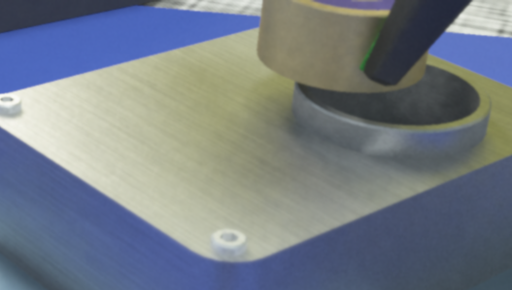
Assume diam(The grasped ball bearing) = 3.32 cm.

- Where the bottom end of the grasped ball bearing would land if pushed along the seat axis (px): (338,72)
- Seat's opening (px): (392,88)
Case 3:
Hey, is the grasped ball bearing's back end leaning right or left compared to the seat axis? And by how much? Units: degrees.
1° right
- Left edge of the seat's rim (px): (306,78)
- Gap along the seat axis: 3 mm
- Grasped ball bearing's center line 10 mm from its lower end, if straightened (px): (346,10)
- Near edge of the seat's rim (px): (389,123)
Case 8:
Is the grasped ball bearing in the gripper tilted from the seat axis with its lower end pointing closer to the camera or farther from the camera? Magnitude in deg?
0°
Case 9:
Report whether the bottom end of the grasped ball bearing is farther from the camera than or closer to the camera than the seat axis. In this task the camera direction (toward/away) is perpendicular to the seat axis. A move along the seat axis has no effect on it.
Farther
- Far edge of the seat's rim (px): (395,57)
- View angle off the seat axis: 68°
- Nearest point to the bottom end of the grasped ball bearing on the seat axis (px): (394,75)
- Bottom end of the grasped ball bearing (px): (340,58)
